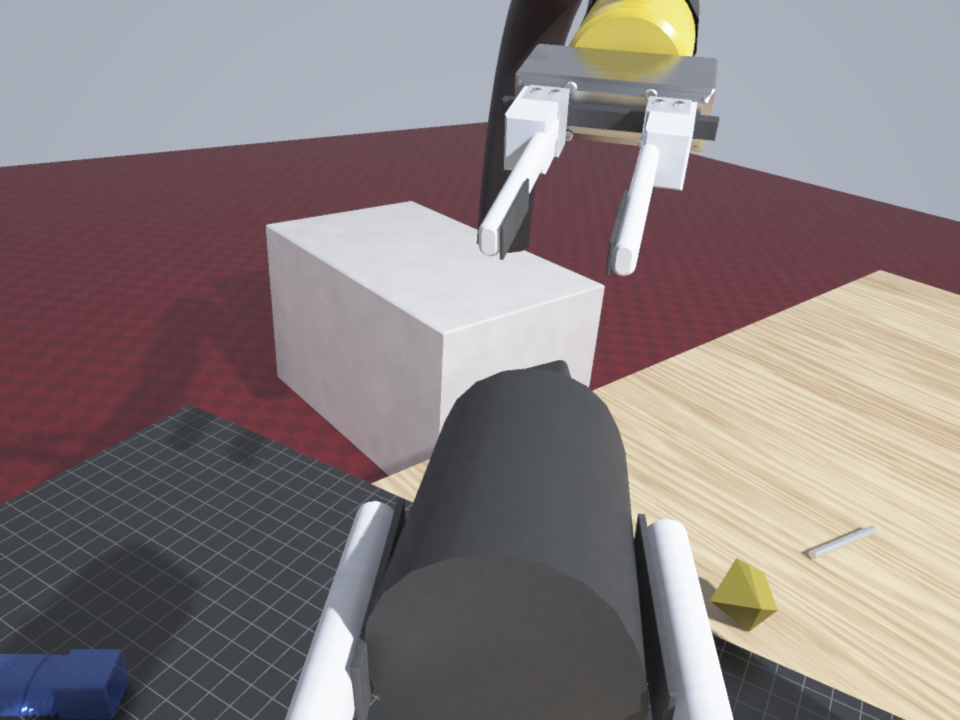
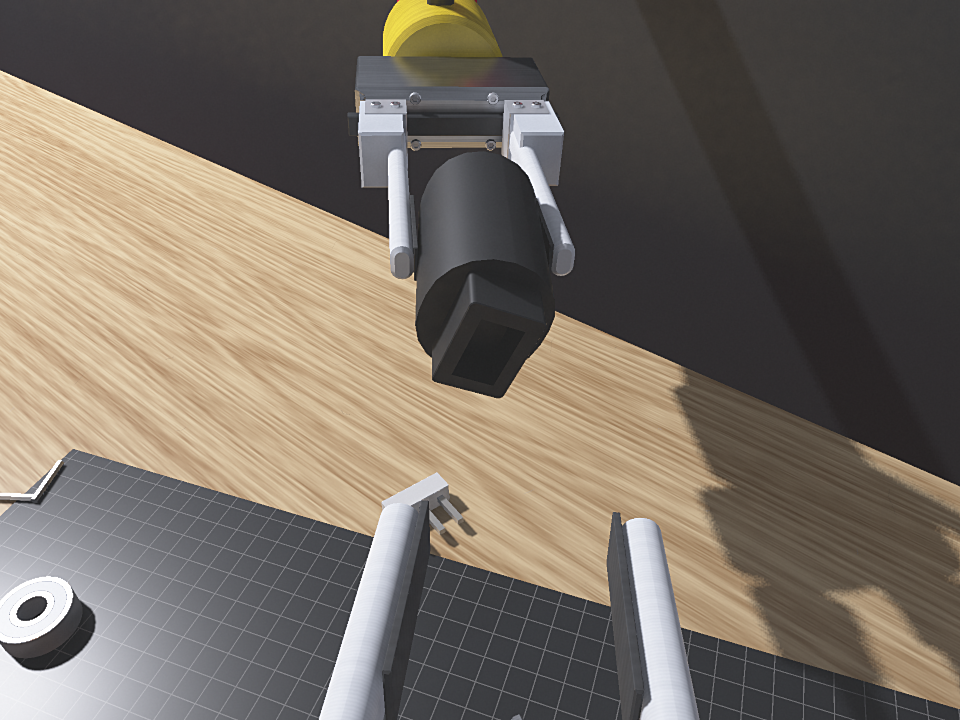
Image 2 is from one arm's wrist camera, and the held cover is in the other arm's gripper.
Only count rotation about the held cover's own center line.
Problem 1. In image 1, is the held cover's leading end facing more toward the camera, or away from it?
Away

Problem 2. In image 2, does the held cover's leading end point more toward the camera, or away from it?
Toward

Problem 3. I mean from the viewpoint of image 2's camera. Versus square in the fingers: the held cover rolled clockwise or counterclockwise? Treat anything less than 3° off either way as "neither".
Clockwise

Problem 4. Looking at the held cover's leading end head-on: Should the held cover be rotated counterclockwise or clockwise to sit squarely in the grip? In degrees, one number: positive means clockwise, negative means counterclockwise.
-20

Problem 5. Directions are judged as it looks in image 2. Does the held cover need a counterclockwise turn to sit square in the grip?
Yes

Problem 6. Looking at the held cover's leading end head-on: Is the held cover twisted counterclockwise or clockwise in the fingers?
Clockwise
